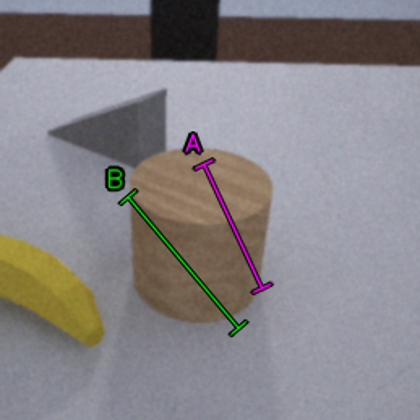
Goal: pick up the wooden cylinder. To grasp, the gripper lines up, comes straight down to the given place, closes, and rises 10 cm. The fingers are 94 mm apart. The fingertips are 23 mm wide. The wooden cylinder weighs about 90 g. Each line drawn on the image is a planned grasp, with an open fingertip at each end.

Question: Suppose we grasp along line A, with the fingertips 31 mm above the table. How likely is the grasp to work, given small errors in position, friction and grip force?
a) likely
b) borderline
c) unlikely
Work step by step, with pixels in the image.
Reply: Open fingertips: (203, 164) and (261, 288)
Way in: clear.
The fingers overlap it by 22 mm from their tips.
Width at the pads: 59 mm
Once gripped, the pads press on it about 10° from head-on.
Weight: about 90 g
Center of mass: (197, 230), 15 mm horizontally from the middle of where it's gripped
The pads can hold that.
Answer: a
